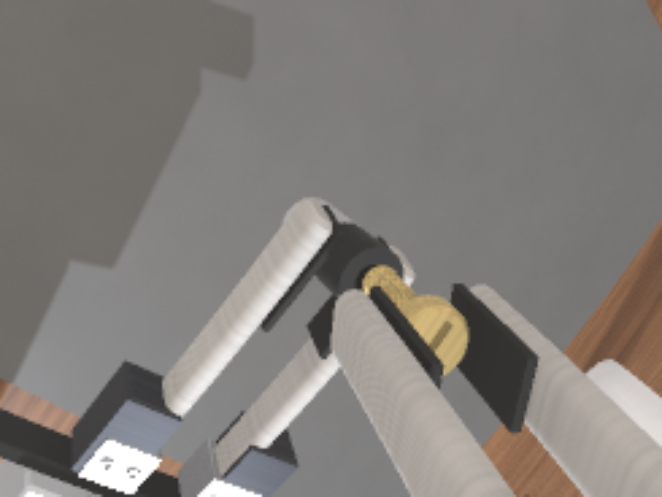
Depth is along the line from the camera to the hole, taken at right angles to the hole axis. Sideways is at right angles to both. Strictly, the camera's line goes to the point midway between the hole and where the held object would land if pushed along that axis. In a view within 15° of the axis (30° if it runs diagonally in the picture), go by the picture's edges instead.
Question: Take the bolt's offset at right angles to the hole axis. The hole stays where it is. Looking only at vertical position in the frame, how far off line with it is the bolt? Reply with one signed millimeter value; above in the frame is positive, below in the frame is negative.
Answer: +1.1 mm
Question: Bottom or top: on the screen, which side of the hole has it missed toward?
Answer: top
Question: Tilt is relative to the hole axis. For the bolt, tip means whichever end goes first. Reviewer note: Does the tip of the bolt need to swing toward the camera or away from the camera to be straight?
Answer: The tip needs to swing 6° toward the camera.
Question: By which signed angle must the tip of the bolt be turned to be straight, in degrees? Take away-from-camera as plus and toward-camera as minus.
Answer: -6°
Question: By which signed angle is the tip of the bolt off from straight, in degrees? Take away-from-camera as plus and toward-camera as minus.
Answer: +6°
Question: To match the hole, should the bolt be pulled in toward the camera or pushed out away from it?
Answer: Pushed out
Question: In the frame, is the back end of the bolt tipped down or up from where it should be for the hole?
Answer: down
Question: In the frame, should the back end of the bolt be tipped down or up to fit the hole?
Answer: up
